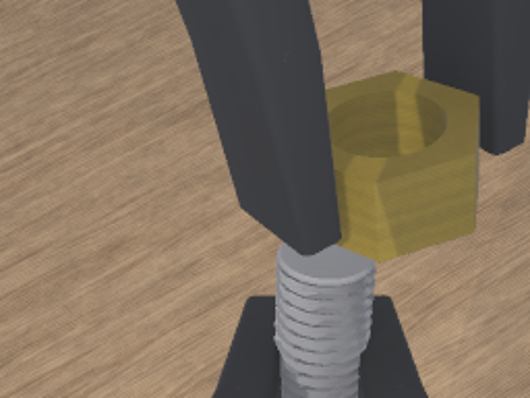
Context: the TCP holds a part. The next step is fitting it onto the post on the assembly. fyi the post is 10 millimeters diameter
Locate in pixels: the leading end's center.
(390, 202)
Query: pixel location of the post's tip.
(326, 252)
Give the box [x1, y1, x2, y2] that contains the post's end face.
[277, 226, 375, 280]
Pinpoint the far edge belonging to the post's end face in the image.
(329, 227)
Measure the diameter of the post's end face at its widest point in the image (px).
98 px
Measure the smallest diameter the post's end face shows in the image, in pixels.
54 px
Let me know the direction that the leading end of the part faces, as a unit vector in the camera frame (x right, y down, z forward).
[0.07, 0.77, 0.64]
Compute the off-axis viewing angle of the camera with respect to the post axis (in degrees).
56.9 degrees
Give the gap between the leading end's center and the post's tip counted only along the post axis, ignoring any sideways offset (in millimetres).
7 mm
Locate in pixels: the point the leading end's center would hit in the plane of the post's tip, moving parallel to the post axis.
(384, 268)
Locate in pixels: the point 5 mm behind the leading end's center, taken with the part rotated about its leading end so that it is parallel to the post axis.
(394, 153)
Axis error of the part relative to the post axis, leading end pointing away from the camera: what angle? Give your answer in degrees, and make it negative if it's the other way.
+5.6
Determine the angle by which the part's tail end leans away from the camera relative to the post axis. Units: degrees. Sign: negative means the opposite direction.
-5.6
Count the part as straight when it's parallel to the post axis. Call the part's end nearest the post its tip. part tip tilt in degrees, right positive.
7.1
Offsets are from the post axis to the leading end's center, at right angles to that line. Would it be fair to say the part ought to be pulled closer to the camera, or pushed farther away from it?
pushed
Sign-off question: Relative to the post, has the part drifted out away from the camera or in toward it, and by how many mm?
In toward the camera, 2 mm
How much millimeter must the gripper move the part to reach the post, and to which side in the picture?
6 mm to the left
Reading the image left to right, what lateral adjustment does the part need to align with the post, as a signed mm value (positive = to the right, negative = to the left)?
-6 mm
